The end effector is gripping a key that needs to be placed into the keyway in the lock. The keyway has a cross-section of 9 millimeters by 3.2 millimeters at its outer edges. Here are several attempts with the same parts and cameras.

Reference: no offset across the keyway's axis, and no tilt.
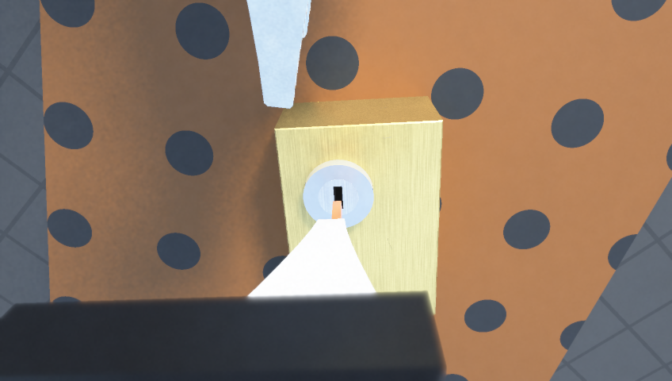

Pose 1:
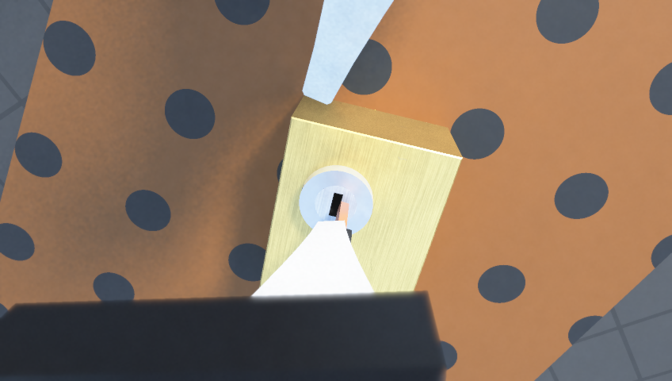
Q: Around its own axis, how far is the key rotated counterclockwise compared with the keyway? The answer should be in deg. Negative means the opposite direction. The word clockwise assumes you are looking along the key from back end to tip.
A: -3
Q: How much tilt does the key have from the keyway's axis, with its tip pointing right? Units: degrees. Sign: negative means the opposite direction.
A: 0
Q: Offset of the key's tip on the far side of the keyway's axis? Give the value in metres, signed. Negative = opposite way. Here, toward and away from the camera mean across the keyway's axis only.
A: 0.0012
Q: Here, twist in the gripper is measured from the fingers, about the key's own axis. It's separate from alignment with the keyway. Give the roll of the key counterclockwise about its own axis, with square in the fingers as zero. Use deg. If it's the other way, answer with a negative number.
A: -19

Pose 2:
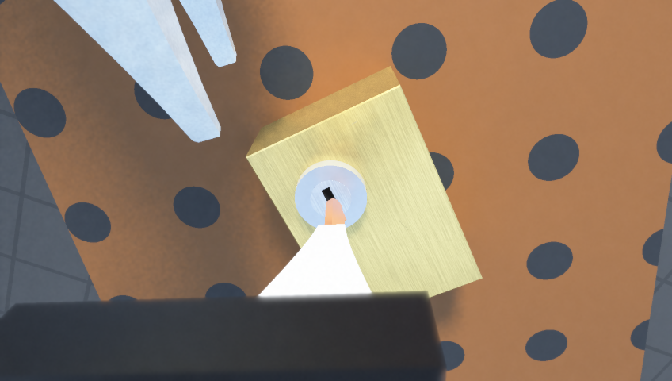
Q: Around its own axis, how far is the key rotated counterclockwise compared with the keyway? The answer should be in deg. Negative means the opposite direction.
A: 7
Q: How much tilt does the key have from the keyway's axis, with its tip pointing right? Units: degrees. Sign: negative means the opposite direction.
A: 0
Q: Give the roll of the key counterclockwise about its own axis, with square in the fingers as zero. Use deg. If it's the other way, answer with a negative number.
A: 30

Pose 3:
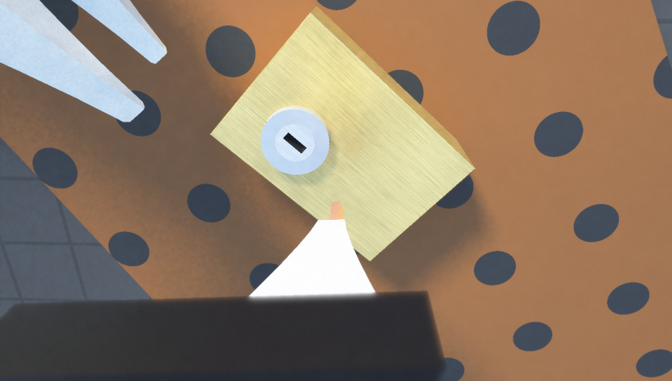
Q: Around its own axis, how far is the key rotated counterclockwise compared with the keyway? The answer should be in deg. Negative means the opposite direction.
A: -34
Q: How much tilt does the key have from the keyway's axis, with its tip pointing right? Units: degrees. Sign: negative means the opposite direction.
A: 0
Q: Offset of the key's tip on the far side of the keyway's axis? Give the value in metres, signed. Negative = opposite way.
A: 0.0137
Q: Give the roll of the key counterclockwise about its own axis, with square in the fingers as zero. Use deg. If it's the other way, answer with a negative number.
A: 10

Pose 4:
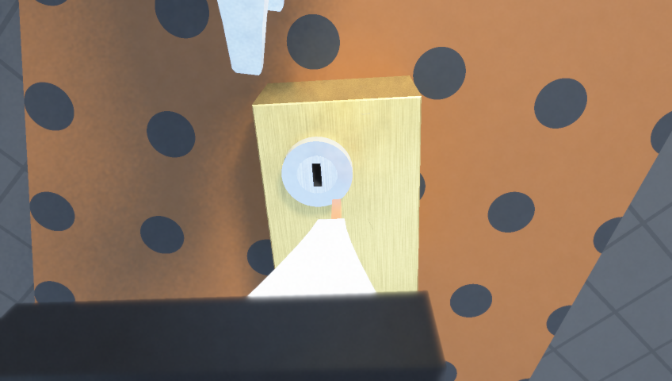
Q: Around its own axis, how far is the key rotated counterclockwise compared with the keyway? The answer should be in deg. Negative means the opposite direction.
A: 0
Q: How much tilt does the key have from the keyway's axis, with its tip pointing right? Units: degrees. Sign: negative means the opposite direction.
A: 0
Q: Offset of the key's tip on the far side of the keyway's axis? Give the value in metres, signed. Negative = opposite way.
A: 0.0063
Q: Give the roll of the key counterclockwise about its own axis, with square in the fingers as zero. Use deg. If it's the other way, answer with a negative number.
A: 0
